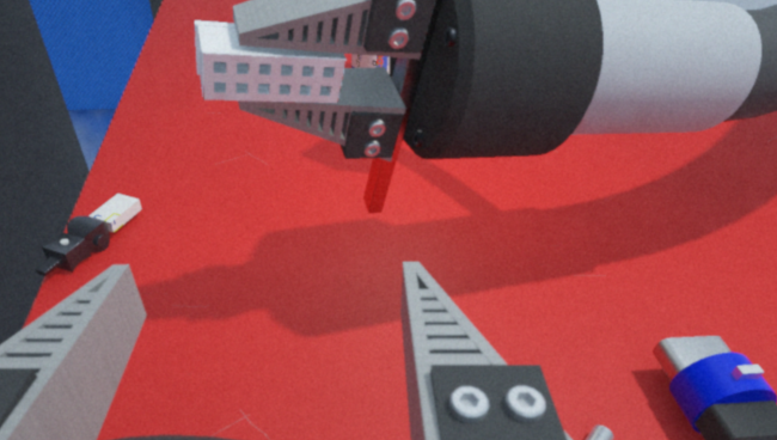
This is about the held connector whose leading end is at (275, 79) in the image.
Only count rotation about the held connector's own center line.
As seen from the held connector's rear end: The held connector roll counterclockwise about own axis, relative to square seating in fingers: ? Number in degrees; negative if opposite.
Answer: 2
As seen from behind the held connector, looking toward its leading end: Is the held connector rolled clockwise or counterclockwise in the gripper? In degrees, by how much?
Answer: 2° counterclockwise
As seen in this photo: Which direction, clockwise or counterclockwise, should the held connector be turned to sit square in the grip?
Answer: Counterclockwise
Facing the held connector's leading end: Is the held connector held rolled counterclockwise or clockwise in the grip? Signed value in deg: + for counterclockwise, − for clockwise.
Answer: -2
